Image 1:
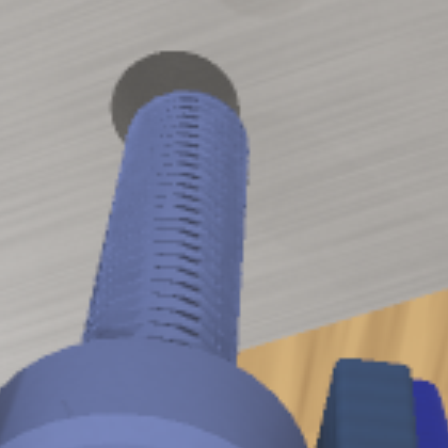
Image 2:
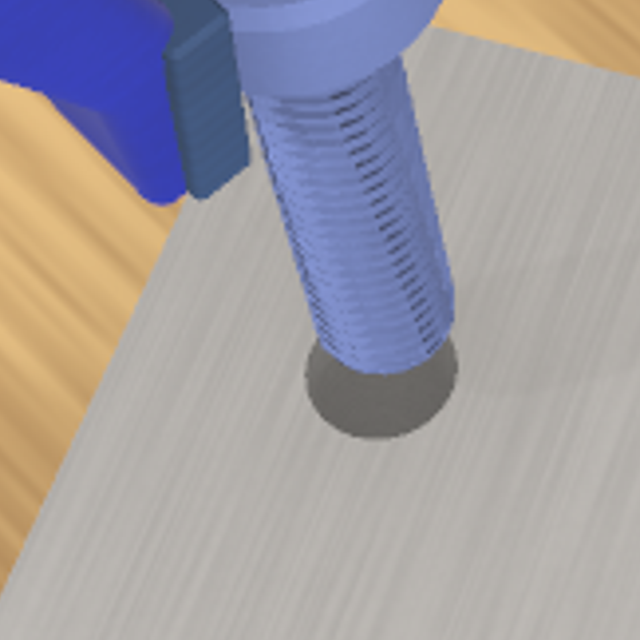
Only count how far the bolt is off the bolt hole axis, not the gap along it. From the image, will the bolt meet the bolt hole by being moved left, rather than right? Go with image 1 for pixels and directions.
Yes
